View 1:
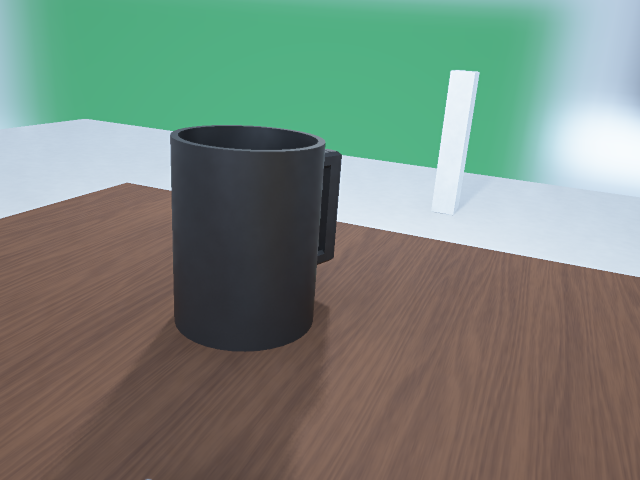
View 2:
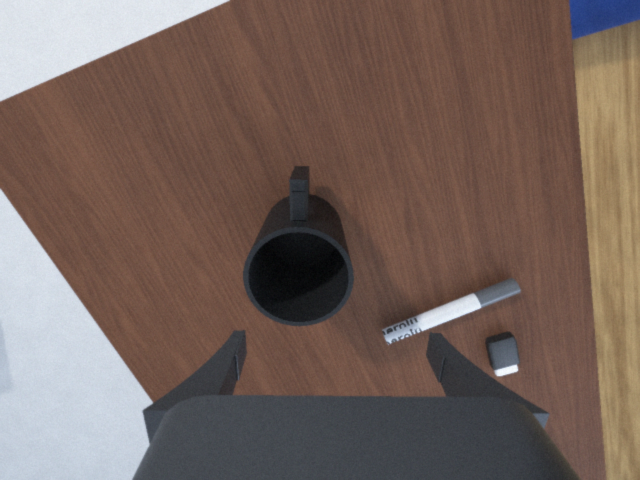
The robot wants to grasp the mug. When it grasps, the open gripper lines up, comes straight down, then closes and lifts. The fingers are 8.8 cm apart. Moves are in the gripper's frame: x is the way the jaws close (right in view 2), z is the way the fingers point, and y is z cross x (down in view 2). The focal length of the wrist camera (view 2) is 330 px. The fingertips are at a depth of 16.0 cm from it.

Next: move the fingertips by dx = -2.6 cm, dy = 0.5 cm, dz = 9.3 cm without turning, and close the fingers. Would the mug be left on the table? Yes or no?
No
